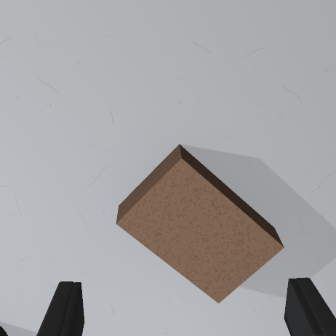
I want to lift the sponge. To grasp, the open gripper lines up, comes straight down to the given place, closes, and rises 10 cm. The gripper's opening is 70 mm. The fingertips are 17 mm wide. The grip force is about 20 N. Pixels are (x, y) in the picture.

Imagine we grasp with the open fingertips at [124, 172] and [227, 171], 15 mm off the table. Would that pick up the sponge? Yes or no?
No
